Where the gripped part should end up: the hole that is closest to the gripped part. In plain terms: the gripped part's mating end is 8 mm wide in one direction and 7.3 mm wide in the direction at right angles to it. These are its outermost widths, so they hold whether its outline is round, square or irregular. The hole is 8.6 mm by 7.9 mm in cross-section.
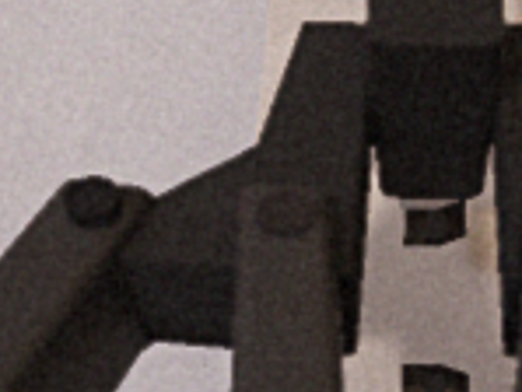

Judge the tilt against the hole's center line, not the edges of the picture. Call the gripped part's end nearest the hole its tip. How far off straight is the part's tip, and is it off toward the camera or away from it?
4°, away from the camera
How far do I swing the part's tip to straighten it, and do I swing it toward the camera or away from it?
4°, toward the camera
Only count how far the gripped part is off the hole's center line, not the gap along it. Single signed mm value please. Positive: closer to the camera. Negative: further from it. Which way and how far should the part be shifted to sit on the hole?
1
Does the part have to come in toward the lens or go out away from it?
in
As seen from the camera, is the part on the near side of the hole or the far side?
far
